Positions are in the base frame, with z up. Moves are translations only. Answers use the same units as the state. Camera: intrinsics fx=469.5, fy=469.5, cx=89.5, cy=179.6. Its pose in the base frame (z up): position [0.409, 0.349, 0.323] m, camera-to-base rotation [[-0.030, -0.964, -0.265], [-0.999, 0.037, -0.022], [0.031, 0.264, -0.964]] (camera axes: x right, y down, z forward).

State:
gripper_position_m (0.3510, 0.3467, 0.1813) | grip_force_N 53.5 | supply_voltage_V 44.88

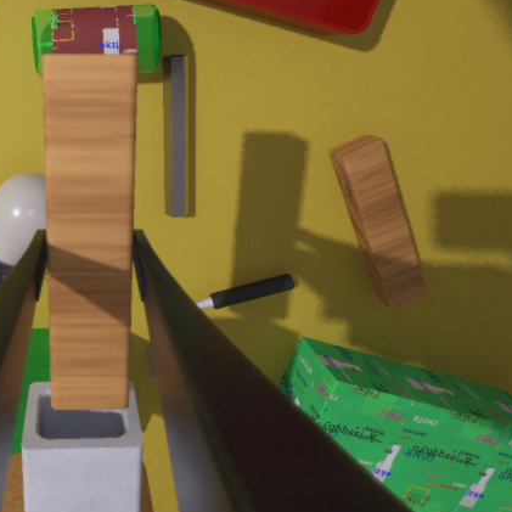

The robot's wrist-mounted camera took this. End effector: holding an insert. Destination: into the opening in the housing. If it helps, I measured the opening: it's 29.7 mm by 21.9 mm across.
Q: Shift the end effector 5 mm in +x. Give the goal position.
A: (0.3560, 0.3467, 0.1813)
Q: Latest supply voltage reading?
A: 44.88 V
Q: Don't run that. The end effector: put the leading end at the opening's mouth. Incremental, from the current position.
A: (-0.0079, 0.0031, 0.0003)
